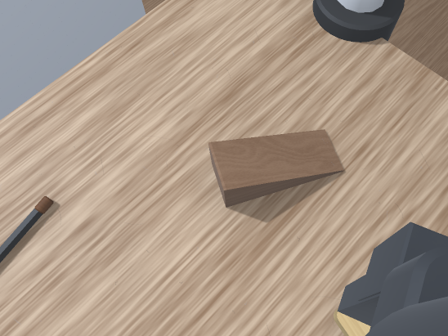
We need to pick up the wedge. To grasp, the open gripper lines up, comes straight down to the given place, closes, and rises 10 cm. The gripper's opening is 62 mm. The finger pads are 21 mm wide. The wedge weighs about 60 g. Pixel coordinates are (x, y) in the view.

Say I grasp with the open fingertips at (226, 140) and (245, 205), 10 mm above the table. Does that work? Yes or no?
Yes
